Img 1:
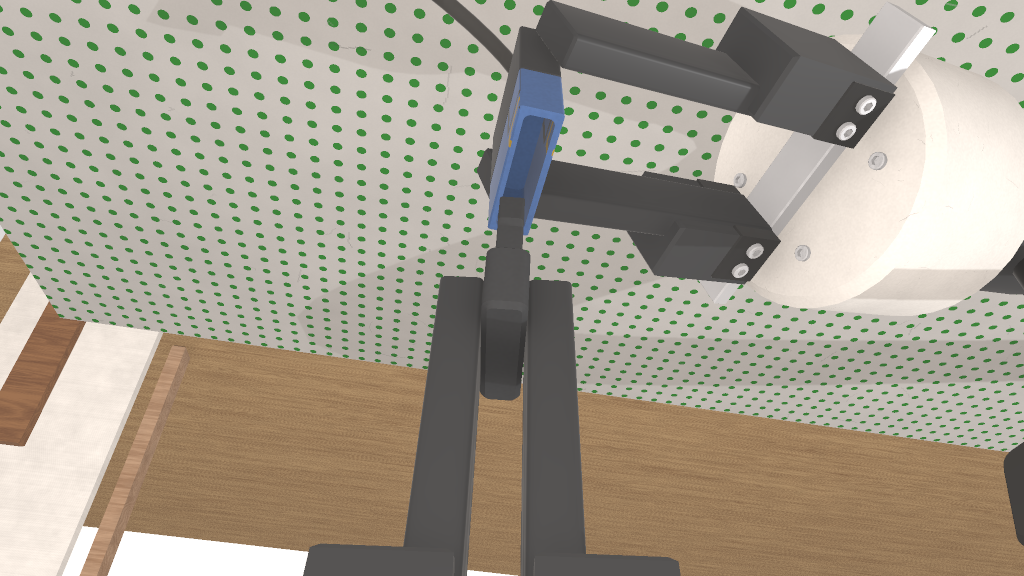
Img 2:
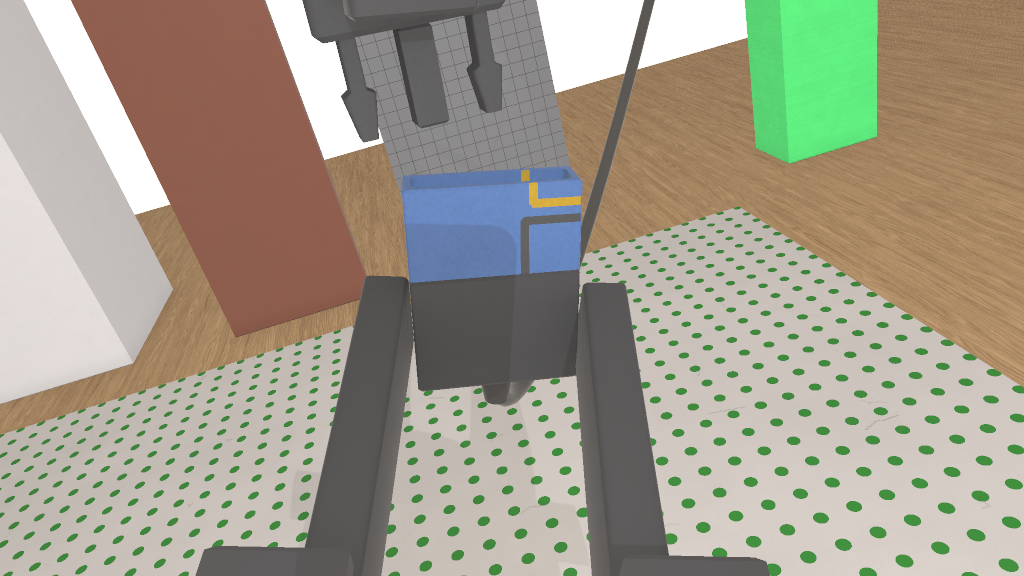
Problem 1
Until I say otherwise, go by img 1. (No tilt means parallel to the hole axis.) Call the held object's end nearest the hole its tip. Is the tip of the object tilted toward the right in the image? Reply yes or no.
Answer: yes
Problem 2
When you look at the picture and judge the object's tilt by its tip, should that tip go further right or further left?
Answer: The tip should go further left.
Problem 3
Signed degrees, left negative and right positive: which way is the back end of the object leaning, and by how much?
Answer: -2°
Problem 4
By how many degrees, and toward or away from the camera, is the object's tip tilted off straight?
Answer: 8 degrees, toward the camera.
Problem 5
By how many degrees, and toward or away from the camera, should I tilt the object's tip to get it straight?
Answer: 8 degrees, away from the camera.
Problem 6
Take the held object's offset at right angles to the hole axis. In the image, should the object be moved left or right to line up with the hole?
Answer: Right
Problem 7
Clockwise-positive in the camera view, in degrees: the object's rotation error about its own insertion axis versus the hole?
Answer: -10°
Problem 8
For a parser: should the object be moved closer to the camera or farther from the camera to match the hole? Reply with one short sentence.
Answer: It should be moved closer to the camera.
